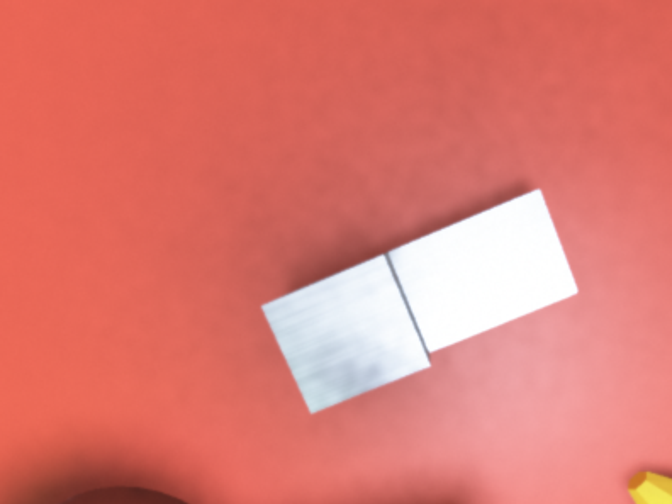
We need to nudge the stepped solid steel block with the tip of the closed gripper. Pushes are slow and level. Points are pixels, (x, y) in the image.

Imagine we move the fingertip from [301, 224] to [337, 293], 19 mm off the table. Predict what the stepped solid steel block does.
It slides, and turns counterclockwise by about 10° (seen from above).
